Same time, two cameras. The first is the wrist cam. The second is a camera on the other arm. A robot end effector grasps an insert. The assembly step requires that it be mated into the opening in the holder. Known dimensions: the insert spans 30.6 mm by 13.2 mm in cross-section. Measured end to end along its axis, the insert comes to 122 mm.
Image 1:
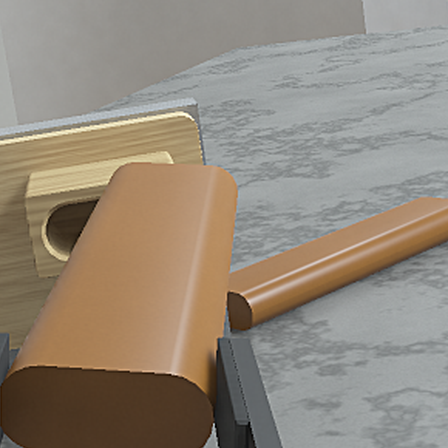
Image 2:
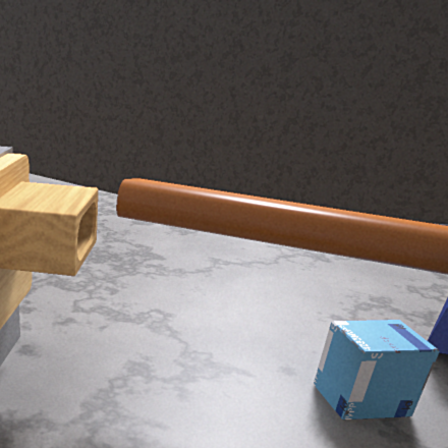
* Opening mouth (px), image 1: (107, 225)
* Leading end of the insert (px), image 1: (172, 190)
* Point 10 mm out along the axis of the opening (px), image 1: (108, 235)
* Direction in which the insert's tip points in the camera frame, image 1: [0.11, -0.26, 0.96]
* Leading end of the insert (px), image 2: (129, 197)
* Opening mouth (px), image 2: (87, 230)
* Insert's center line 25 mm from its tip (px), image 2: (194, 208)
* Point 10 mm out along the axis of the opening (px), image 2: (114, 232)
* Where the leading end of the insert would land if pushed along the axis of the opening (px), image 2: (97, 194)
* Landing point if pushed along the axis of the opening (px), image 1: (168, 180)

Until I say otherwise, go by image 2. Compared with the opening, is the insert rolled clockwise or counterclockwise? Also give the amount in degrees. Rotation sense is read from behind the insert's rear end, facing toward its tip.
10 deg clockwise

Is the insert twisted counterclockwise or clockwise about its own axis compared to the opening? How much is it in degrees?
10 deg clockwise

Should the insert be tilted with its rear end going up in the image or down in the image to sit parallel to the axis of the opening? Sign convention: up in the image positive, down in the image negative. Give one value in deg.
4

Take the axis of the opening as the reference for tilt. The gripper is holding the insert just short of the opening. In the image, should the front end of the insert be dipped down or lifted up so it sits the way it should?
down

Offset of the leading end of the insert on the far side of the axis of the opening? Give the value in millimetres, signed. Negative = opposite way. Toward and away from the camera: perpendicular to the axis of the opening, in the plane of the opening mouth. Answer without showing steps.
13

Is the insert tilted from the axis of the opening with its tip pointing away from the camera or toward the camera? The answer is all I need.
Away

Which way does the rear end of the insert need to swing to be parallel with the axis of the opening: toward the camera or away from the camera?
Away
